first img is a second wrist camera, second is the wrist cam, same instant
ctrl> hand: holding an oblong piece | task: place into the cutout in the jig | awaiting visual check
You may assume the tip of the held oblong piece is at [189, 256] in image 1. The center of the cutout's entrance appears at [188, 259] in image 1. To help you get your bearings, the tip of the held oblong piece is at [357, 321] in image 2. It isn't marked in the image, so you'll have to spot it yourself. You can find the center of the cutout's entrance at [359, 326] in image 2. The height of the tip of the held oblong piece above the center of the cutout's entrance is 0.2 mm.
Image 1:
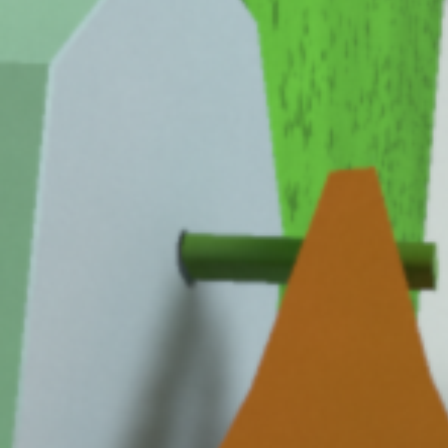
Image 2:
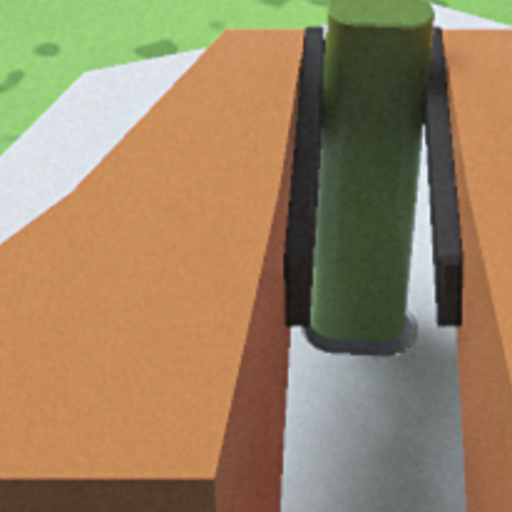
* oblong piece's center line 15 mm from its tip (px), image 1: [311, 262]
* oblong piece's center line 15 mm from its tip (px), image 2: [368, 173]
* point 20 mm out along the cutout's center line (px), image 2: [374, 124]
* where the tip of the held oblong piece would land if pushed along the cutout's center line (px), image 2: [357, 322]
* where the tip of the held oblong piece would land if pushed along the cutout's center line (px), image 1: [188, 256]
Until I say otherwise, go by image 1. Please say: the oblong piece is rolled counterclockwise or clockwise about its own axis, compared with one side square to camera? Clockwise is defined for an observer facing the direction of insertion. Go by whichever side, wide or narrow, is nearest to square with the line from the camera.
clockwise
